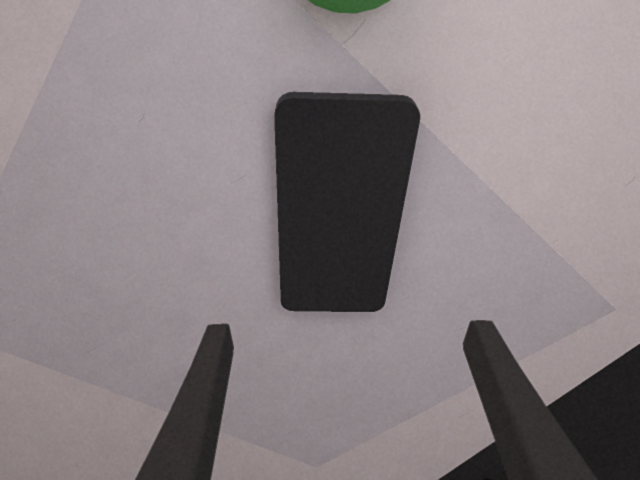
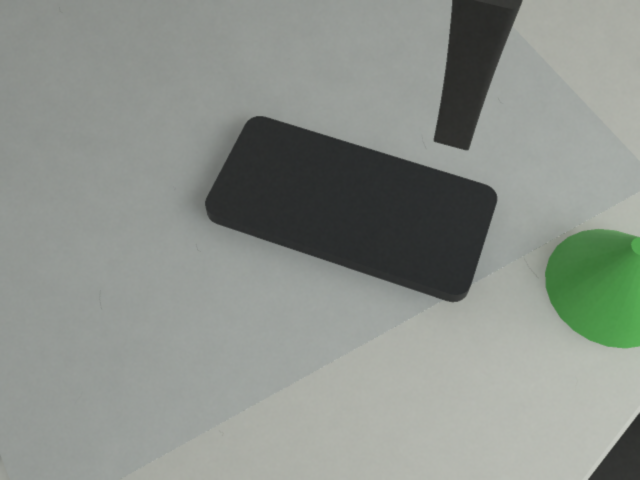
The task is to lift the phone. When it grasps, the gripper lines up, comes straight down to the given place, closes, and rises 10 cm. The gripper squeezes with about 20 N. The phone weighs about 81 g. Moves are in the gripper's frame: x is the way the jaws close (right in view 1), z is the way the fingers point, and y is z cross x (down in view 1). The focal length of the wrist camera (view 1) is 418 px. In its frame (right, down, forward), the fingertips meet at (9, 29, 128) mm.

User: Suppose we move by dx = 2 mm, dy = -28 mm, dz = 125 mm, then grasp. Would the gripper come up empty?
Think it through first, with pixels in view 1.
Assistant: Open fingertips: (266, 99) and (410, 97)
Their height above the table: 3 mm
Way in: a finger hits the phone at (418, 109).
Answer: Yes

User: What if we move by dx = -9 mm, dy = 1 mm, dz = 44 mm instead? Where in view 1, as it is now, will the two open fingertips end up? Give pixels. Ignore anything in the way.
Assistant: (225, 247) and (410, 244)
